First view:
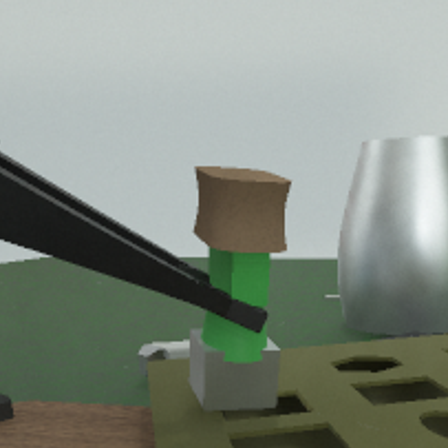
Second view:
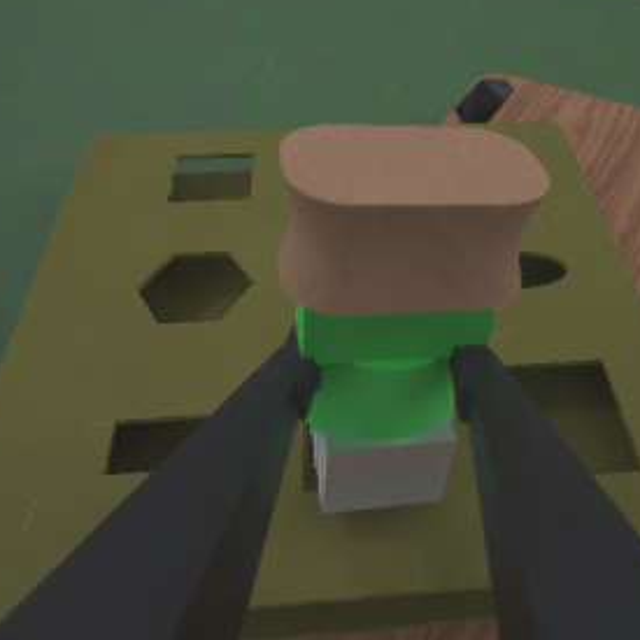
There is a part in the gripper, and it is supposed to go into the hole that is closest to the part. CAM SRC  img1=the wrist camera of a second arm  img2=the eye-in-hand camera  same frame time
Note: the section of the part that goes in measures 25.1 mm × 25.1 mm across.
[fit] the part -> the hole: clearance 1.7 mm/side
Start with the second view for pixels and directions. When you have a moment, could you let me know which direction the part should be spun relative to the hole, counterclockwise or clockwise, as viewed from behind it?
Clockwise

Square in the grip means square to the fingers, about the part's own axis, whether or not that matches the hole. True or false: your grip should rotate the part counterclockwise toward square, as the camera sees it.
False

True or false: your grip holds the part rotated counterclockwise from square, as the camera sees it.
True

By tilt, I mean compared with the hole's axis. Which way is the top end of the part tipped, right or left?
It's tipped right.

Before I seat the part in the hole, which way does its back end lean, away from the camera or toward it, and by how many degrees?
Away from the camera, by 6.4 degrees.

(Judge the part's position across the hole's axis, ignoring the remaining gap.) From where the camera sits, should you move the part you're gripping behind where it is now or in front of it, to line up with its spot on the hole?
Behind

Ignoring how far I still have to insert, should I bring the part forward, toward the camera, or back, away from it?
I should bring it back.

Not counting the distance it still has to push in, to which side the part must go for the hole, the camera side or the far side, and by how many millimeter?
To the far side, 11 mm.
